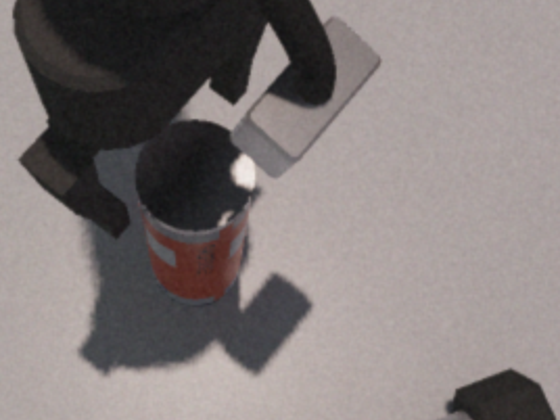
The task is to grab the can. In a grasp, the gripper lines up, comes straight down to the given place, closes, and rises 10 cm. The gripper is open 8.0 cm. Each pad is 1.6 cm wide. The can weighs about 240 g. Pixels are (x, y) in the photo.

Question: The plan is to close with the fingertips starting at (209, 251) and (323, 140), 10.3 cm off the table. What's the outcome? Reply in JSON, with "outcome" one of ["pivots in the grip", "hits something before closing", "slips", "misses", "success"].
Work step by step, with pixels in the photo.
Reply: Way in: a finger hits the can at (208, 230).
Answer: {"outcome": "hits something before closing"}
